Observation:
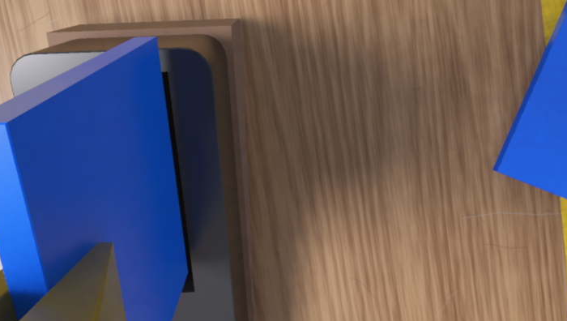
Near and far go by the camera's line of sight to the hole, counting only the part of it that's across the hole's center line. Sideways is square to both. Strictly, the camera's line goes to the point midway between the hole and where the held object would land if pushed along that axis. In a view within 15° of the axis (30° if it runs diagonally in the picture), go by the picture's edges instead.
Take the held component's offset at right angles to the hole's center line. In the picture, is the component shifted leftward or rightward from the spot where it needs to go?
It's shifted leftward.
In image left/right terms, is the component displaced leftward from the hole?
Yes
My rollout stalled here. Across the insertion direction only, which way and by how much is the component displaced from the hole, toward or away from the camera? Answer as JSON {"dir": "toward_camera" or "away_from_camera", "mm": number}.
{"dir": "toward_camera", "mm": 8.7}
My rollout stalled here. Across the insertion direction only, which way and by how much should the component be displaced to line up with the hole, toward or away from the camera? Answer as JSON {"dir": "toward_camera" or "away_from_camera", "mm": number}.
{"dir": "away_from_camera", "mm": 8.7}
